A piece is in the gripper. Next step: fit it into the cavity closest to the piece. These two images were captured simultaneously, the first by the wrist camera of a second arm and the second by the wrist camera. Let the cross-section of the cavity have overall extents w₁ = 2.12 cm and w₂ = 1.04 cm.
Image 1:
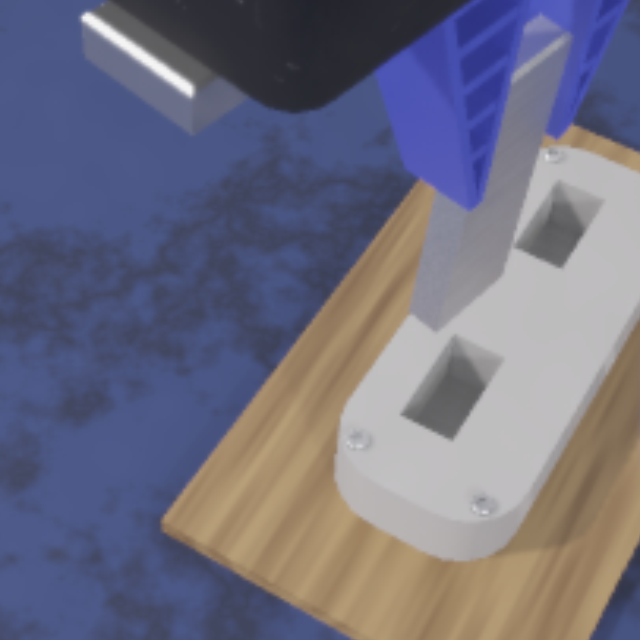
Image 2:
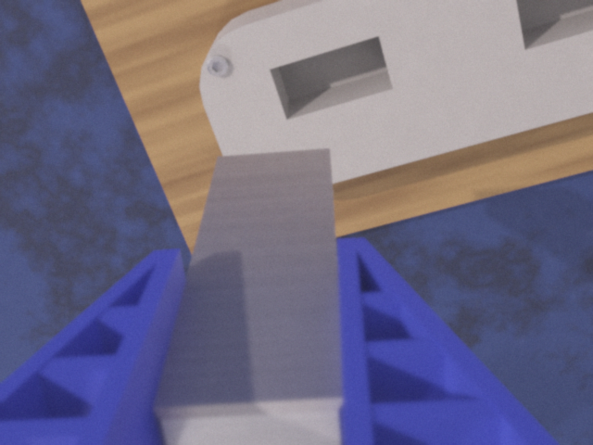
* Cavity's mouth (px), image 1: (453,386)
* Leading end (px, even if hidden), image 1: (455,296)
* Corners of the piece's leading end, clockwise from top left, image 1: (414,314), (474,263), (495,278), (435,330)
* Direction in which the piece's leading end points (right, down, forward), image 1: [-0.07, 0.63, 0.78]
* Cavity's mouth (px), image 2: (331,79)
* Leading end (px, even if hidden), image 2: (275,167)
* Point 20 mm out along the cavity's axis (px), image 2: (333,114)
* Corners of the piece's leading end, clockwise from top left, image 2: (223,158), (325,150), (327,177), (227,184)
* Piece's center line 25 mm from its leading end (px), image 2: (267,258)
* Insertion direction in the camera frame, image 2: [0.03, -0.46, 0.89]
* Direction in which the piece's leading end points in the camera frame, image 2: [0.01, -0.49, 0.87]
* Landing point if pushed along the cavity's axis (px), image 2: (285,94)
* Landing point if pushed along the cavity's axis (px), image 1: (430,423)

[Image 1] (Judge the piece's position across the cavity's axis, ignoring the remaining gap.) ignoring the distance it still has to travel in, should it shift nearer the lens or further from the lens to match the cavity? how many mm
further from the lens, 8.8 mm

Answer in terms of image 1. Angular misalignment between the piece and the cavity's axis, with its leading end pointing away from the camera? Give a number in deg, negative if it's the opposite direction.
+1

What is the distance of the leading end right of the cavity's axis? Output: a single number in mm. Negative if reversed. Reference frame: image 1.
-2.6

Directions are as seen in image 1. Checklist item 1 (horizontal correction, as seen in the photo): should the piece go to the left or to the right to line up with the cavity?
Right

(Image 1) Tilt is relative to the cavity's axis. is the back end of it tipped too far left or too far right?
right

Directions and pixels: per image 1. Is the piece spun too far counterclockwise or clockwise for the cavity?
Clockwise
